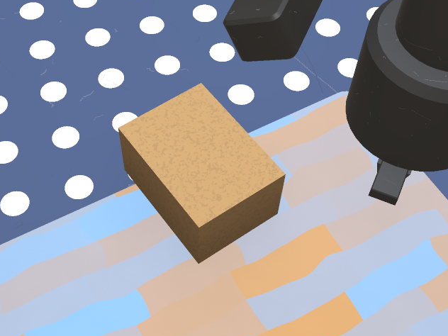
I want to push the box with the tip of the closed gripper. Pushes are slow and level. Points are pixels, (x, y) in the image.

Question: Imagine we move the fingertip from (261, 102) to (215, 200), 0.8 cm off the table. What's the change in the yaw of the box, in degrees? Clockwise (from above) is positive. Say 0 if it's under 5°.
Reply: 30
